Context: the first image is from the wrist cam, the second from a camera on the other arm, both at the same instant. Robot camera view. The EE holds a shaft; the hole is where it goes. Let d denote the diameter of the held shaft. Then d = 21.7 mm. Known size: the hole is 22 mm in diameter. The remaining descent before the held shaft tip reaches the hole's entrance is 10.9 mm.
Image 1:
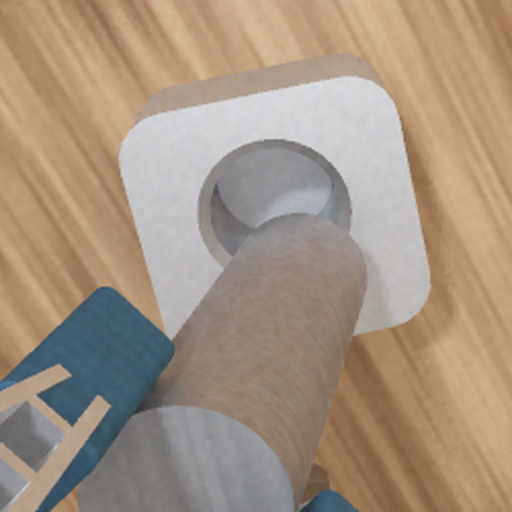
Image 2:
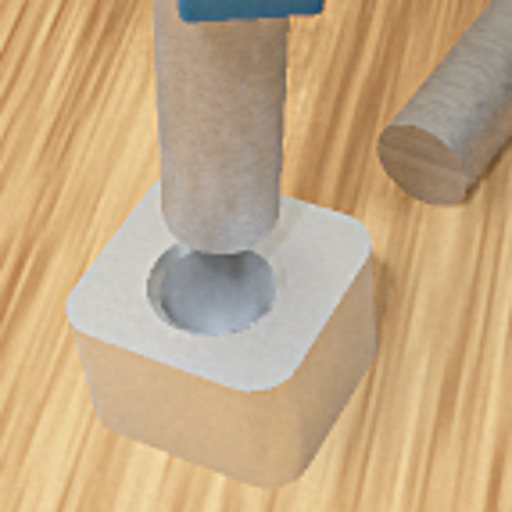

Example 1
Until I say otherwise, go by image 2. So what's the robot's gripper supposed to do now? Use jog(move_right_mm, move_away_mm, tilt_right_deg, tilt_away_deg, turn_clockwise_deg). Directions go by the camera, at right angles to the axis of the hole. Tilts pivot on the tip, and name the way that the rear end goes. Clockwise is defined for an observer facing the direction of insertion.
jog(-3.1, -8.3, -6, 8, 0)
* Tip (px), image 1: (301, 277)
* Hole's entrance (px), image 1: (275, 214)
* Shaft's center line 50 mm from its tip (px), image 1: (243, 391)
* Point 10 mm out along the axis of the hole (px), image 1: (275, 229)
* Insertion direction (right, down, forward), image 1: [-0.16, -0.30, 0.94]
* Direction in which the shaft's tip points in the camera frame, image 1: [0.00, -0.28, 0.96]
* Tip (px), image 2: (220, 206)
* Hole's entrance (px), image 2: (216, 281)
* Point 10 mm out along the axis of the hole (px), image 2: (210, 244)
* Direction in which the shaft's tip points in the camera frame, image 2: [-0.02, 0.55, 0.84]
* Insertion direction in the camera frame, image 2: [0.09, 0.64, 0.76]
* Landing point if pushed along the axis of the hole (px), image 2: (227, 246)
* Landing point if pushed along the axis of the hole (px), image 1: (300, 257)

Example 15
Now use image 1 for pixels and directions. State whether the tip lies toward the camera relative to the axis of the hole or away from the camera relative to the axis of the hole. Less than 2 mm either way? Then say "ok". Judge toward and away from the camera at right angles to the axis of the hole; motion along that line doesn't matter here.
Away

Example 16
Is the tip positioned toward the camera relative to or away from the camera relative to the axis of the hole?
Away
